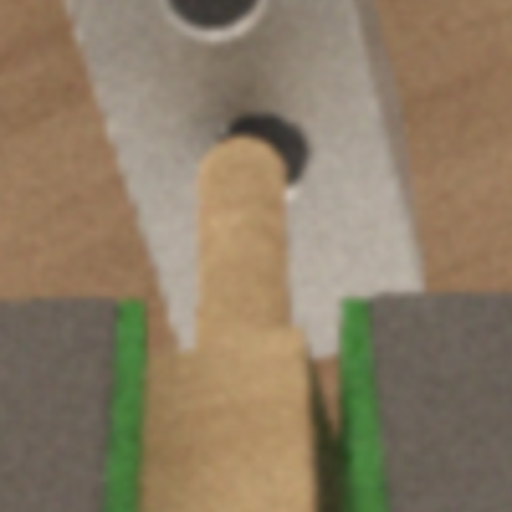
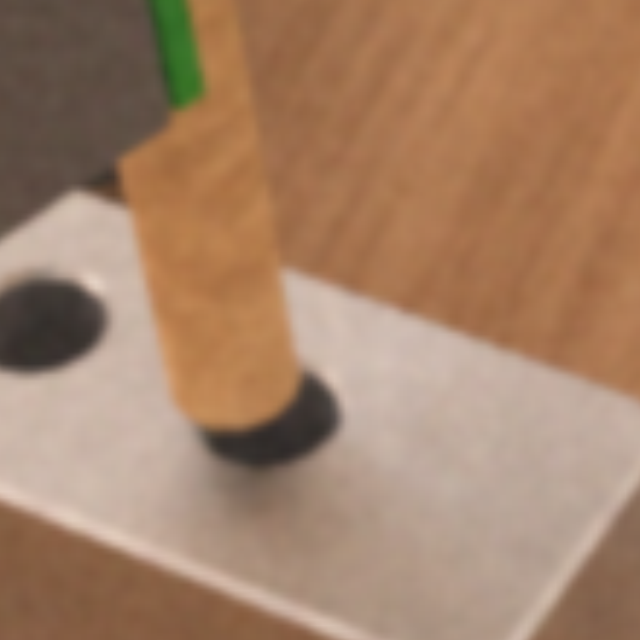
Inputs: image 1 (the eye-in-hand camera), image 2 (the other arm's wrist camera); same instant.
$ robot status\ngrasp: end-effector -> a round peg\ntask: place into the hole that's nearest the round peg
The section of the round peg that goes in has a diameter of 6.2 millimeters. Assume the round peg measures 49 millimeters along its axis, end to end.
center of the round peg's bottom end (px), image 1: (241, 175)
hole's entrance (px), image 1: (262, 159)
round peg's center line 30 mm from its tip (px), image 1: (244, 413)
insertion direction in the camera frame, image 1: [0.03, -0.56, 0.83]
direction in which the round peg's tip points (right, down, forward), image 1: [0.03, -0.56, 0.83]
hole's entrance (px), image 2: (268, 409)
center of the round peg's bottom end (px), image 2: (235, 385)
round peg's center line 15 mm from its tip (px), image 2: (187, 149)
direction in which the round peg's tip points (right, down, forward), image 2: [0.01, 0.64, 0.77]
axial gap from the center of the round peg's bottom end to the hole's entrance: 2.8 mm
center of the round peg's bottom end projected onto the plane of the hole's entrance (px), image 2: (243, 424)
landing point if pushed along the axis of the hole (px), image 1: (241, 156)

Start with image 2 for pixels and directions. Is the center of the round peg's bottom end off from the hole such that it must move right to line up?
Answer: yes

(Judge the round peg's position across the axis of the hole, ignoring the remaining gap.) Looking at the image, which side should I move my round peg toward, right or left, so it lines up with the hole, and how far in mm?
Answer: Right, 1.3 mm

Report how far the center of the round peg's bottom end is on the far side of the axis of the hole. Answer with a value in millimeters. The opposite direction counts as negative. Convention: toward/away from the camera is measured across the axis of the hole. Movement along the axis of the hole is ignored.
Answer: -0.7
